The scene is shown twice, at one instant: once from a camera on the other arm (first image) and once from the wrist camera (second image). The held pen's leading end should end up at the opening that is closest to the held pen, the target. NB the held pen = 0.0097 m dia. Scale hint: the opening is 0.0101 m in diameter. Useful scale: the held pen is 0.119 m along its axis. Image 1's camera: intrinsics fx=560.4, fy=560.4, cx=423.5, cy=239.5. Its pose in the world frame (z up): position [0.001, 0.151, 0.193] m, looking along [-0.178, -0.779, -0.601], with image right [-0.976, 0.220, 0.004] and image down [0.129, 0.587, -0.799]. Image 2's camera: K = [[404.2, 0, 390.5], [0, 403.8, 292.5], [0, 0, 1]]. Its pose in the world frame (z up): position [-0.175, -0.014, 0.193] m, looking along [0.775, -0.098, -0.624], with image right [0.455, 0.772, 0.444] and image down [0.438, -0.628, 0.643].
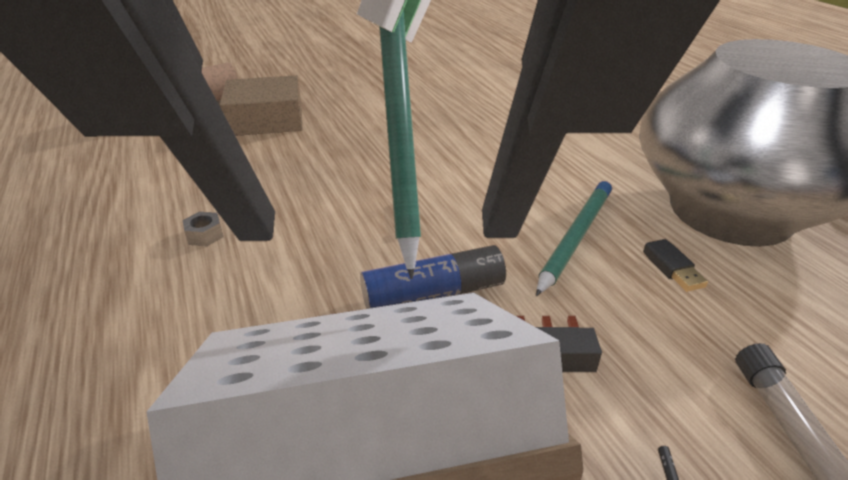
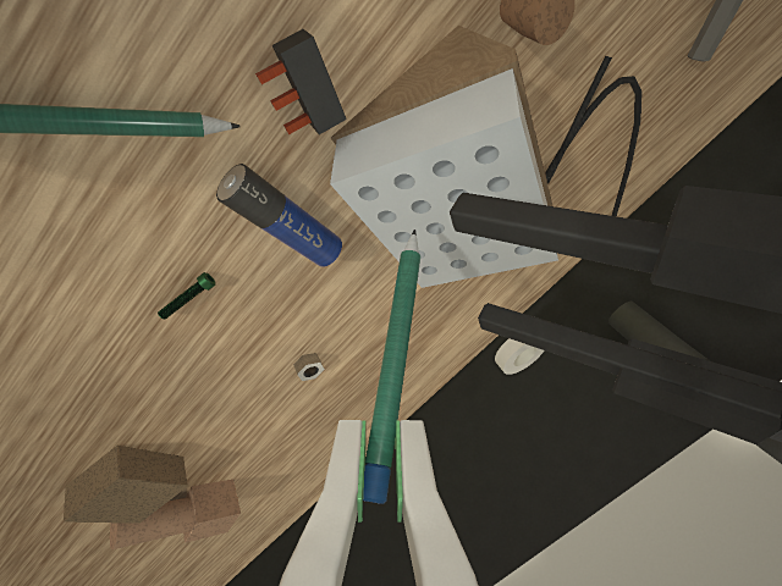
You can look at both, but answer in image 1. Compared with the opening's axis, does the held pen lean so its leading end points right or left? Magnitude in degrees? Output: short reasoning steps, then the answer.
Leading end at (411, 279)
50 mm back along its center line: (401, 146)
If it were straight, that would be at (395, 144)
The difference has a component of 5.6 px right
At about 2.7 px/mm, that's 5.6 / 2.7 = 2.1 mm
Its back end leans asin(2.1 / 50) = 2° that way, so its leading end points left
Final answer: left, 2°

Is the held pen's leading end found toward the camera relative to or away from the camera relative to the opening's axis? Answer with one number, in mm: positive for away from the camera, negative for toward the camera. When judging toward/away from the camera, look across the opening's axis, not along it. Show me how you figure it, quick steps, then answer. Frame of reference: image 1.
Image 1: leading end at (411, 279), opening at (413, 319)
Image 2: leading end at (414, 230), opening at (421, 207)
Let g be the gap along the axis, d the offset away from image 1's camera, and s the offset to the right in image 1
s ≈ 1.1 mm
In image 1 it looks 14.9 mm out along the axis: 0.98 g + 0.22 d = 14.9
In image 2 it looks -2.9 mm across the axis (right is positive): -0.96 d - 0.27 s = -2.9
Solving: g = 14.6 mm, d = 2.7 mm
Final answer: +2.7

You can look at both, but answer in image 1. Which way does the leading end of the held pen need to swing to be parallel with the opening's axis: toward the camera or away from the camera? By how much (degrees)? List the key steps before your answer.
If it were straight, the held pen would be seen about 81° from end-on
It's seen about 87° from end-on
Its back end leans 87 - 81 = 6° away from the camera, so its leading end points toward the camera
Final answer: away, 6°
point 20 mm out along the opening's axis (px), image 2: (420, 239)
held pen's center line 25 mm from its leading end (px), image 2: (407, 273)
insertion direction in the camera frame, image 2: [0.05, -0.88, 0.47]
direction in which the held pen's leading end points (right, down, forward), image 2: [0.15, -0.87, 0.47]
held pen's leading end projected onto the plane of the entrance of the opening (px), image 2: (415, 206)
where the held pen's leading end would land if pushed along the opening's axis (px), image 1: (416, 317)
